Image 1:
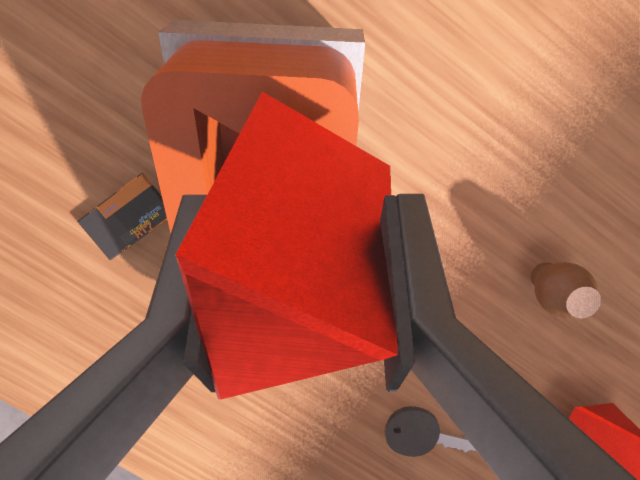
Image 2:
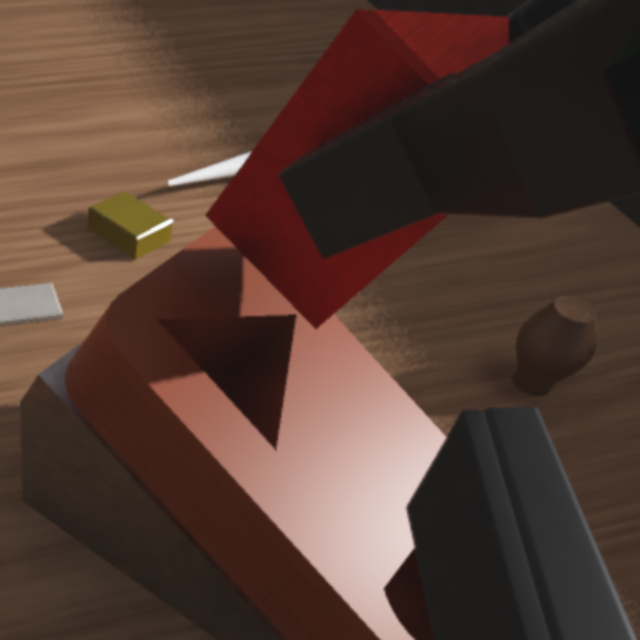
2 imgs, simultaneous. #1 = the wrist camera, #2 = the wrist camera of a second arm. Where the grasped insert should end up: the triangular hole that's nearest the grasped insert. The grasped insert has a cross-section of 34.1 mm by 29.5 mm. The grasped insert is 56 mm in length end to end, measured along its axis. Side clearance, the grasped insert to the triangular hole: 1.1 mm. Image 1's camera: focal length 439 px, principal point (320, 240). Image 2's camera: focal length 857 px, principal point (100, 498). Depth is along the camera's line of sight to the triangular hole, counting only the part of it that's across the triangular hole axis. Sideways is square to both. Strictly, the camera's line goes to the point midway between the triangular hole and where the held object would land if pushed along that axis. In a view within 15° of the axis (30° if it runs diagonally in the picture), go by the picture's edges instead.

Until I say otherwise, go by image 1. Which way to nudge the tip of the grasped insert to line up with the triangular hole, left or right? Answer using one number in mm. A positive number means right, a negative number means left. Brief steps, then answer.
Tip at (309, 159), triangular hole at (242, 174)
Gap along the axis ≈ 10.9 mm
Pushed straight in, it lands at (311, 138)
Its miss has a component of 59.9 px right
Scale that way ≈ 3.7 px/mm
Offset = 59.9 / 3.7 = 16.2 mm
Final answer: -16.2
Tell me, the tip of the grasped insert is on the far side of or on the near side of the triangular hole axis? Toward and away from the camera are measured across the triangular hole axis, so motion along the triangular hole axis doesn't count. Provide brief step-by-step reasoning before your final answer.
Image 1: tip at (309, 159), triangular hole at (242, 174)
Image 2: tip at (282, 253), triangular hole at (244, 360)
Let g be the gap along the axis, d the offset away from image 1's camera, and s the offset to the right in image 1
s ≈ 16.2 mm
In image 1 it looks -8.8 mm out along the axis: 0.55 g + 0.83 d - 0.1 s = -8.8
In image 2 it looks 21.6 mm out along the axis: 0.7 g - 0.17 d + 0.7 s = 21.6
Solving: g = 10.8 mm, d = -15.8 mm
Final answer: near side
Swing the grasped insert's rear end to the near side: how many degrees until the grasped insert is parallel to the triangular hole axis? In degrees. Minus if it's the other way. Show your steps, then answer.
Tip at (309, 159)
50 mm back along its center line: (270, 317)
If it were straight, that would be at (292, 318)
The difference has a component of 3.9 px to the far side
At about 4.16 px/mm, that's 3.9 / 4.16 = 0.9 mm
Its rear end leans asin(0.9 / 50) = 1° that way, so its tip points to the near side
Final answer: 1
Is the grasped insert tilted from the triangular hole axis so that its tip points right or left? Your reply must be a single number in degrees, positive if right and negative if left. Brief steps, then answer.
Tip at (309, 159)
50 mm back along its center line: (270, 317)
If it were straight, that would be at (292, 318)
The difference has a component of 21.0 px left
At about 6.33 px/mm, that's 21.0 / 6.33 = 3.3 mm
Its rear end leans asin(3.3 / 50) = 4° that way, so its tip points right
Final answer: 4
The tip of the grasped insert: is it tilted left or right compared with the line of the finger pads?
right
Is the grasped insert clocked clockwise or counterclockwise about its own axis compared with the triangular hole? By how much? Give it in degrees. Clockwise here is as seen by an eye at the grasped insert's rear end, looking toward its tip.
counterclockwise, 3°
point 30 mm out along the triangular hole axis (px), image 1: (219, 243)
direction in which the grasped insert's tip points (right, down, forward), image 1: [0.10, -0.64, 0.76]
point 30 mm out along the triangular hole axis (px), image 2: (327, 282)
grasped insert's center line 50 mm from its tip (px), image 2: (437, 85)
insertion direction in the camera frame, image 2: [-0.38, 0.35, 0.86]
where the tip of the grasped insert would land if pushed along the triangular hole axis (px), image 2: (255, 281)
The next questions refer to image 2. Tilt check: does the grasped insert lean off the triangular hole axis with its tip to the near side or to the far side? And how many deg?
far side, 4°
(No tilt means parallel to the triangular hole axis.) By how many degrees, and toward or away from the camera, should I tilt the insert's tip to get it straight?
4 degrees, toward the camera.
